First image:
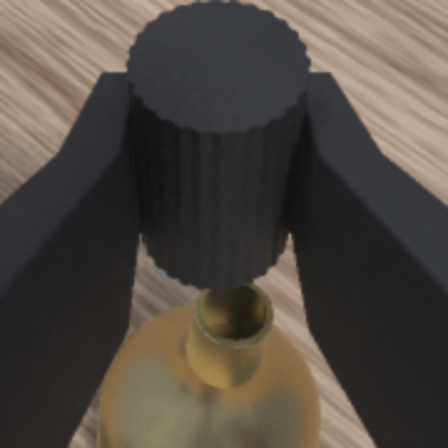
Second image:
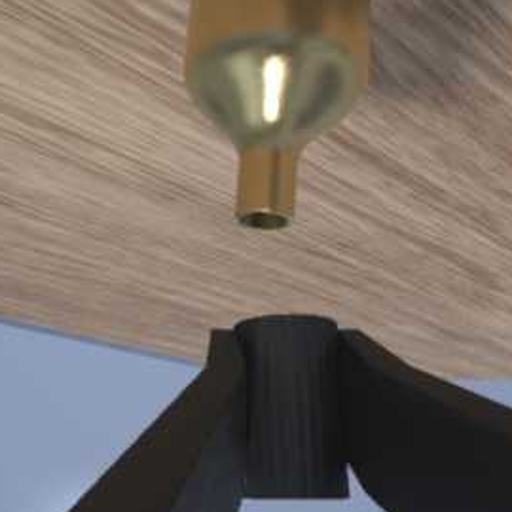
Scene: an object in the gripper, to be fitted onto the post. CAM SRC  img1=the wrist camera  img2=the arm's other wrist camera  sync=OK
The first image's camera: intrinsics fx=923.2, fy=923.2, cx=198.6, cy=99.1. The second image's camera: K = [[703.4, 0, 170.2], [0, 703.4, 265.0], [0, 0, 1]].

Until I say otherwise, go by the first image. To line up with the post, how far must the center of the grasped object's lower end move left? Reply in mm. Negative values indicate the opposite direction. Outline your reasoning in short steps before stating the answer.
Leading end at (214, 225), post at (234, 310)
Gap along the axis ≈ 19.1 mm
Pushed straight on, it lands at (199, 306)
Its miss has a component of 35.0 px left
Scale that way ≈ 7.31 px/mm
Offset = 35.0 / 7.31 = 4.8 mm
Final answer: -4.8
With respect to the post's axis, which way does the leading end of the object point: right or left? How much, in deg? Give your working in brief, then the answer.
Leading end at (214, 225)
20 mm back along its center line: (217, 120)
If it were straight, that would be at (235, 114)
The difference has a component of 16.7 px left
At about 9.43 px/mm, that's 16.7 / 9.43 = 1.8 mm
Its back end leans asin(1.8 / 20) = 5° that way, so its leading end points right
Final answer: 5° right
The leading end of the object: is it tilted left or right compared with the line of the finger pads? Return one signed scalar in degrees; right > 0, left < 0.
0
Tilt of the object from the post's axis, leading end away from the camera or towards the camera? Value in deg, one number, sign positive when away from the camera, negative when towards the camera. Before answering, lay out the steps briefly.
If it were straight, the object would be seen about 36° from end-on
It's seen about 33° from end-on
Its back end leans 36 - 33 = 3° towards the camera, so its leading end points away from the camera
Final answer: +3
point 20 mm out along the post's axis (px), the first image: (255, 225)
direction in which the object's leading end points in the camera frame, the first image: [0.00, 0.66, 0.75]
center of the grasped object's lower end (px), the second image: (284, 326)
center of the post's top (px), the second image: (264, 221)
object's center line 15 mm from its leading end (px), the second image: (288, 412)
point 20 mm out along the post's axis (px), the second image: (257, 328)
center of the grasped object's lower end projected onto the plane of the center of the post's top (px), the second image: (290, 224)
